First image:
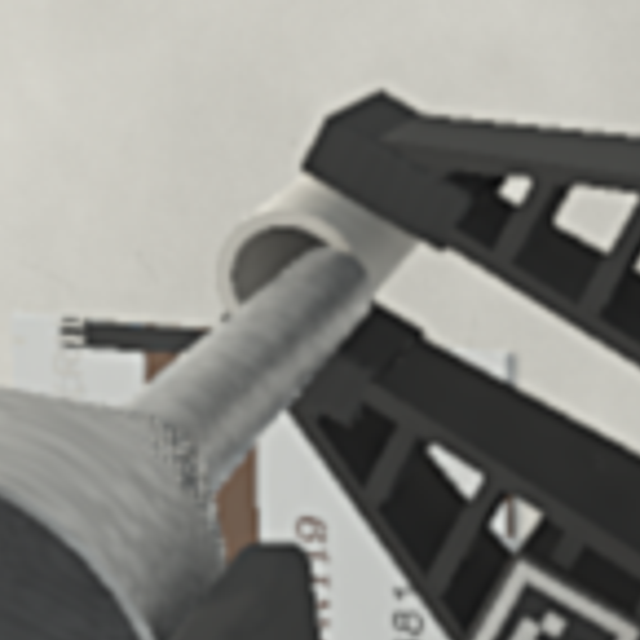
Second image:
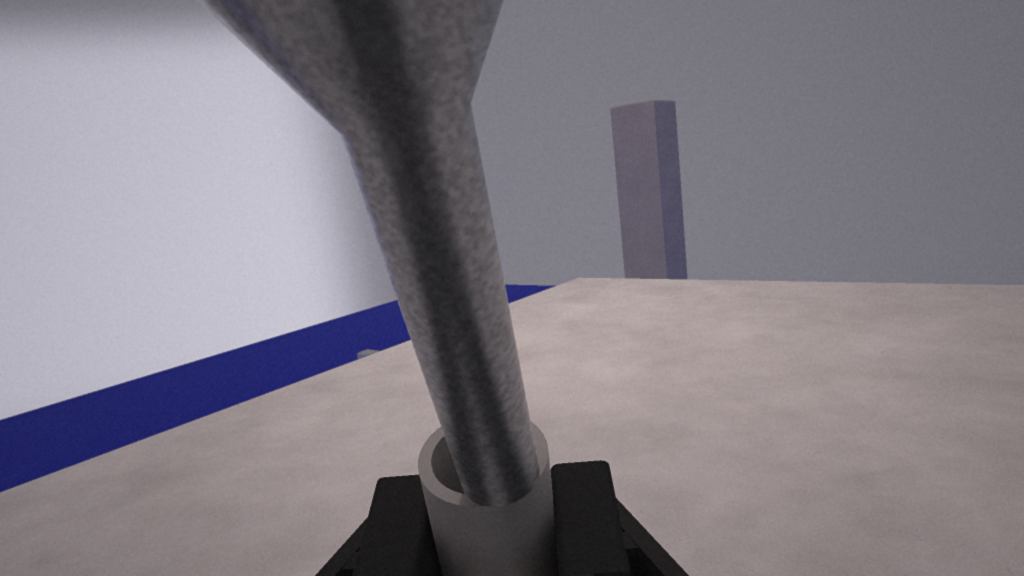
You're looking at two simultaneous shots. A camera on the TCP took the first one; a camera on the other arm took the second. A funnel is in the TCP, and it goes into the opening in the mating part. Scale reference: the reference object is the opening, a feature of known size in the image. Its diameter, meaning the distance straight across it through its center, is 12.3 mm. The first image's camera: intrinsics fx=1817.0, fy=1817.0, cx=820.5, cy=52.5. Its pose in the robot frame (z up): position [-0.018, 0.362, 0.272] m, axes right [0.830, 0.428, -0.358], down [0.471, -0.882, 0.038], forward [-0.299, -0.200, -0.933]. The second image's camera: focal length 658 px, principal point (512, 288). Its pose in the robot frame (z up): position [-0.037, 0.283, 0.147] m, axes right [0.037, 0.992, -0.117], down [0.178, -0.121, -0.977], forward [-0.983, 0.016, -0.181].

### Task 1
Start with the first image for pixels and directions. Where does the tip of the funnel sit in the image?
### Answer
(332, 287)

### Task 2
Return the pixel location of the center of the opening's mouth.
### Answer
(287, 280)

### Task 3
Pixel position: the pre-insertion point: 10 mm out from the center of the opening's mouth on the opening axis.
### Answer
(253, 312)

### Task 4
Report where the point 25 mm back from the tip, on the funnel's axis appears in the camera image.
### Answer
(227, 390)

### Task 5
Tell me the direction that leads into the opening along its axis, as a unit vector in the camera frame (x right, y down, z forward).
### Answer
[0.06, -0.19, 0.98]

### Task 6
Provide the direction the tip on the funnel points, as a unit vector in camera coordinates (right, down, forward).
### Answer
[0.12, -0.25, 0.96]

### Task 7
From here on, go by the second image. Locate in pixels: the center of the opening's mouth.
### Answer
(483, 454)

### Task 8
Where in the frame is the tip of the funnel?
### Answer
(500, 475)

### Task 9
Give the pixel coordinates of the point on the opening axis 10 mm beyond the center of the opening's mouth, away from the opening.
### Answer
(472, 388)

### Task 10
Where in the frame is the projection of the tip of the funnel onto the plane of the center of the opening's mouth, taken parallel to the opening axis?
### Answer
(501, 482)

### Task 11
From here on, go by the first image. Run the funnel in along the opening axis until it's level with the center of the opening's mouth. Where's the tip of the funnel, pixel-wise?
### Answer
(335, 284)

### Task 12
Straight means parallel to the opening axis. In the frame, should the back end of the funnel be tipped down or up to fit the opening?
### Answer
up

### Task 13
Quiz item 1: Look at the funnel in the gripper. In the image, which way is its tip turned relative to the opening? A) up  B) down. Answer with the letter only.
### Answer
A

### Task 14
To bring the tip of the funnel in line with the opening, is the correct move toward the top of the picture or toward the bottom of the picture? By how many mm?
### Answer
Up, 0.3 mm

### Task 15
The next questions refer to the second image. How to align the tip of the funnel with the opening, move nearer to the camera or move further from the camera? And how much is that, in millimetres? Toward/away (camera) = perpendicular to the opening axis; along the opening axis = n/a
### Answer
Further, 4.8 mm

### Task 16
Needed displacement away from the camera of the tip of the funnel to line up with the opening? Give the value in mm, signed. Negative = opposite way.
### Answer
4.8

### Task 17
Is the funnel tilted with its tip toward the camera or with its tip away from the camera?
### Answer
It's tilted 2° with its tip toward the camera.

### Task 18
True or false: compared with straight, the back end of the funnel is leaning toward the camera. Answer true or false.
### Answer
false

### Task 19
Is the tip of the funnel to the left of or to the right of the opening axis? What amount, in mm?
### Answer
Right, 1.6 mm
